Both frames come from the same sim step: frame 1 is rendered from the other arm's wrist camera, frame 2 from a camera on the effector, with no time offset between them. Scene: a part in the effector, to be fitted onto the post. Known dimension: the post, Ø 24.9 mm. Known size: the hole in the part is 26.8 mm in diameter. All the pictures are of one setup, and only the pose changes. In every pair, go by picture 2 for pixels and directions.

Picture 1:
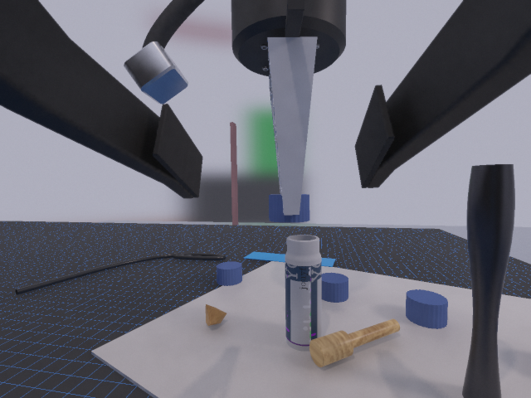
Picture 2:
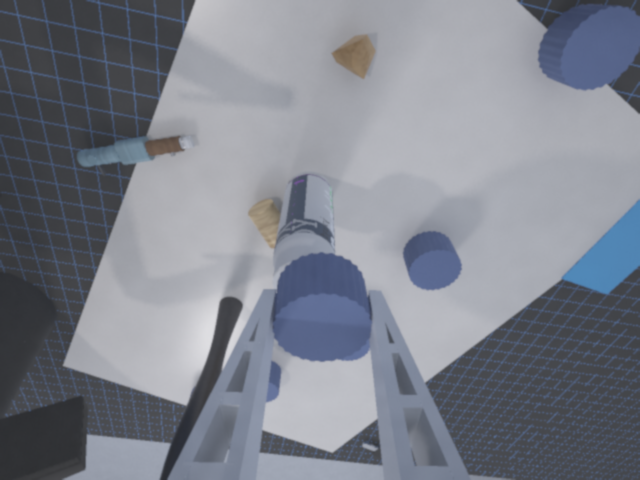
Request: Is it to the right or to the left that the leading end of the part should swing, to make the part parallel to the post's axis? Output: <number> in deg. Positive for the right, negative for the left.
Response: 2
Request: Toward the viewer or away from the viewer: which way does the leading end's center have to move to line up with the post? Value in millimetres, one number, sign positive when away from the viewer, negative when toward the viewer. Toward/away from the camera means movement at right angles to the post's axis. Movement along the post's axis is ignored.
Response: 10.2
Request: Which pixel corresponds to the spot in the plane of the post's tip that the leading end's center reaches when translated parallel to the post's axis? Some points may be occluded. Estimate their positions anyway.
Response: (321, 266)

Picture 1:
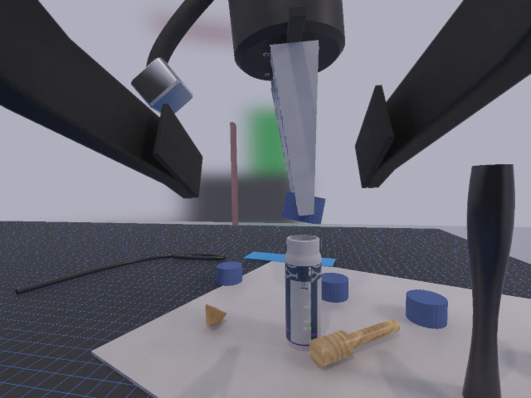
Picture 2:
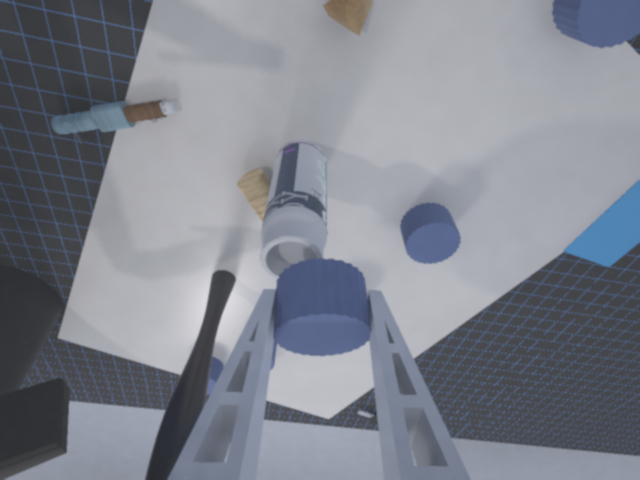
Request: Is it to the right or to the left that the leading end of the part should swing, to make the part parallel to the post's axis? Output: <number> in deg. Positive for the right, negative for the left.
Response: 3
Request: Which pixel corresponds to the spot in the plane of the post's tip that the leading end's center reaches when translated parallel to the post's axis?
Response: (321, 261)

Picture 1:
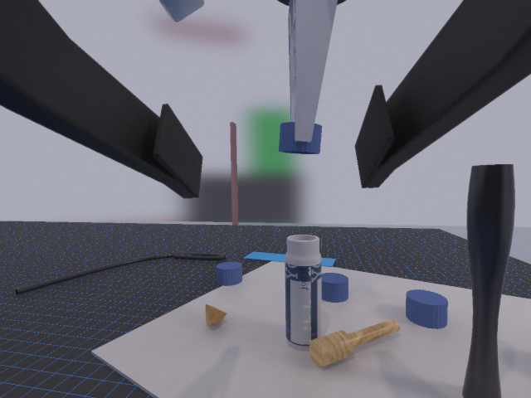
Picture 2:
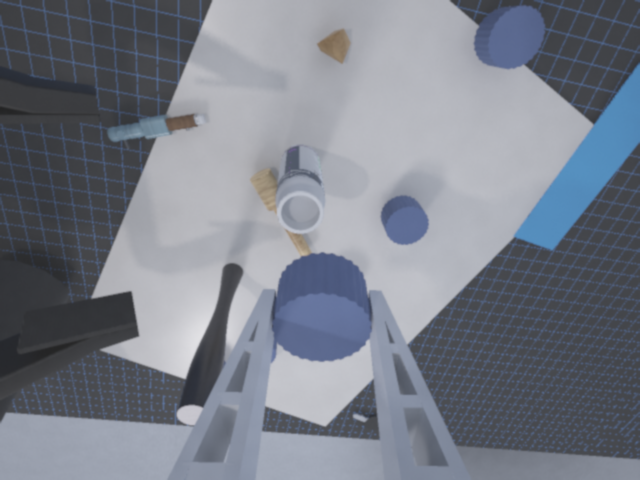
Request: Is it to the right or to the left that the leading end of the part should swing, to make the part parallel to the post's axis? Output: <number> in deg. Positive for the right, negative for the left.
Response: -4
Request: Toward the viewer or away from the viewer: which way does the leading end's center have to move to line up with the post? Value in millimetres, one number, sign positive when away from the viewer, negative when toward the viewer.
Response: 1.5
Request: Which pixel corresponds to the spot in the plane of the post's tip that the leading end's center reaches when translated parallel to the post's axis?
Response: (315, 210)

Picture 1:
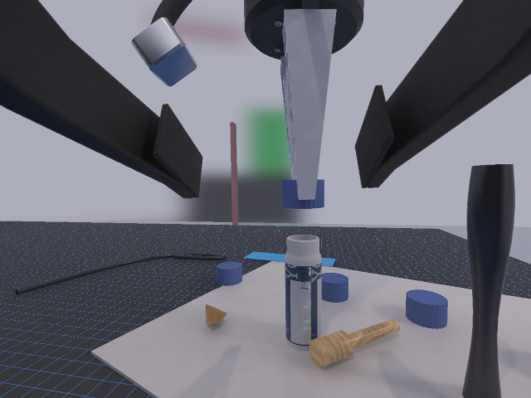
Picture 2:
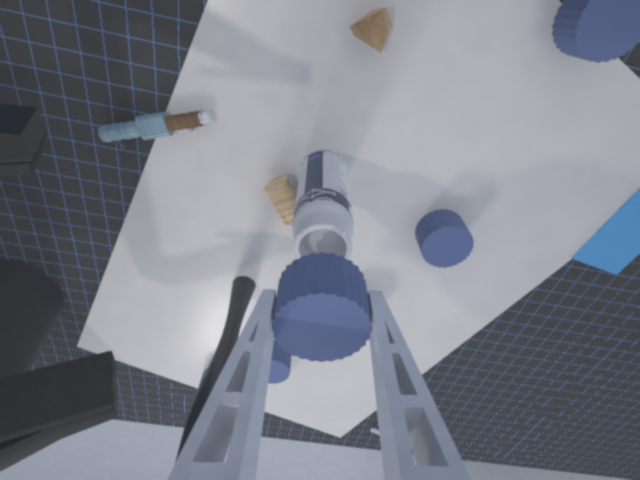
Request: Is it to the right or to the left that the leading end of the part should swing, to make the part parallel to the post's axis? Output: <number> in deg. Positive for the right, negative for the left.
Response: 0
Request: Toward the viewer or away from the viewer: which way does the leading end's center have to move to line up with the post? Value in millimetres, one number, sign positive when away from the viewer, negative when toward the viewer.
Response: 0.0
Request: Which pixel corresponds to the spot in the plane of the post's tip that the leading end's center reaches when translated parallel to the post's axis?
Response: (322, 249)

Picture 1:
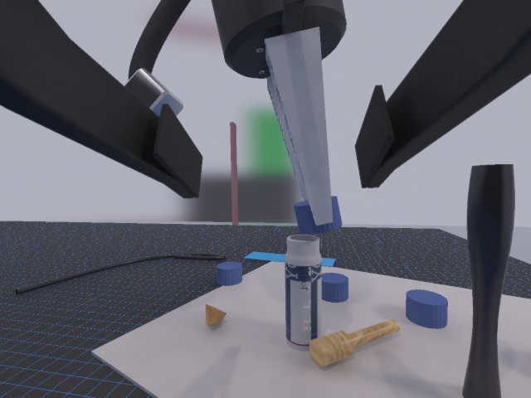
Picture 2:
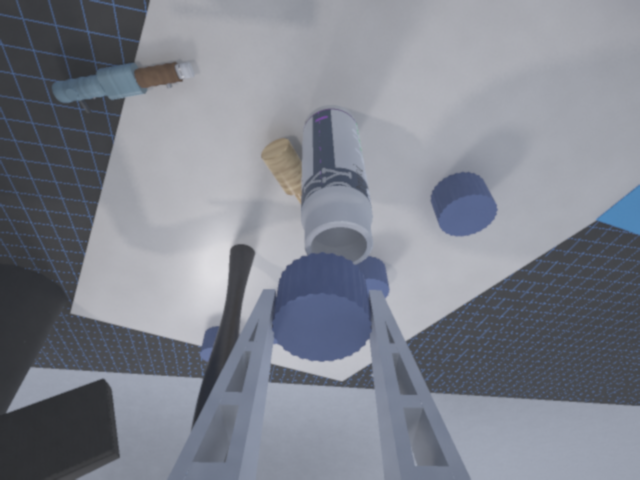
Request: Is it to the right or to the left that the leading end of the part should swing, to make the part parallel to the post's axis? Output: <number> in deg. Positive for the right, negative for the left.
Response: -1
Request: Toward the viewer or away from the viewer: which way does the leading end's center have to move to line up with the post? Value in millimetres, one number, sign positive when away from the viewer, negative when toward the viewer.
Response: -11.9
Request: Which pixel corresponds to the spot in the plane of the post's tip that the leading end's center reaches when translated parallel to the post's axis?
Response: (321, 269)
